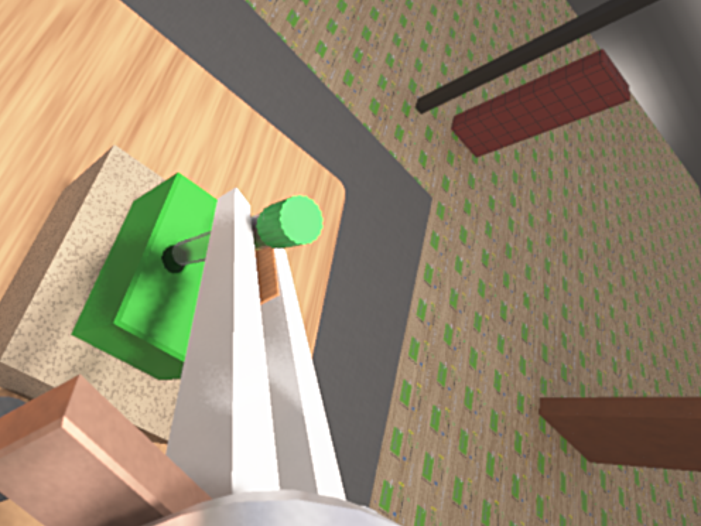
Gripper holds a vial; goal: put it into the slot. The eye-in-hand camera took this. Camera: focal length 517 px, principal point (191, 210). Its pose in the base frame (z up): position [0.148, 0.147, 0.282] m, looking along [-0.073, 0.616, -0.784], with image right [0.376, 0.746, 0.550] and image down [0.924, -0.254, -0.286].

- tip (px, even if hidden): (183, 253)
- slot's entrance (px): (174, 259)
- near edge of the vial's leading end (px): (173, 257)
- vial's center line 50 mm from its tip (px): (239, 237)
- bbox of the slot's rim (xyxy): [162, 245, 186, 273]
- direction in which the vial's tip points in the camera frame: [-0.36, 0.17, 0.92]
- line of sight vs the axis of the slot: 34°
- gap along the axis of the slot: 1.3 mm
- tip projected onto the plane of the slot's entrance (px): (181, 253)
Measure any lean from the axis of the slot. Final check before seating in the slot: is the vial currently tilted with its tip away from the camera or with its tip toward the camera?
It is tilted with its tip 15° away from the camera.
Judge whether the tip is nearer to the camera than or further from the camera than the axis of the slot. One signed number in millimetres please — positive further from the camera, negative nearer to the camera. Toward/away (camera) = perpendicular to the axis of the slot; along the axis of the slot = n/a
4.1
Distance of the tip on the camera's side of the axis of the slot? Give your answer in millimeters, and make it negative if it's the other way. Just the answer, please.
-4.1
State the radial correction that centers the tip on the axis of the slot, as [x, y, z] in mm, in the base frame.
[1.0, -4.1, 0.0]
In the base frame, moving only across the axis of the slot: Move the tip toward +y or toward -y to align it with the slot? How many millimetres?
-y, 4.1 mm
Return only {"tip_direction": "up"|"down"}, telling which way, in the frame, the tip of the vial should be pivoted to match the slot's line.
{"tip_direction": "down"}
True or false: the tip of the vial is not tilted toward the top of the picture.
False
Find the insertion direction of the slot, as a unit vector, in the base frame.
[0.00, 0.00, -1.00]
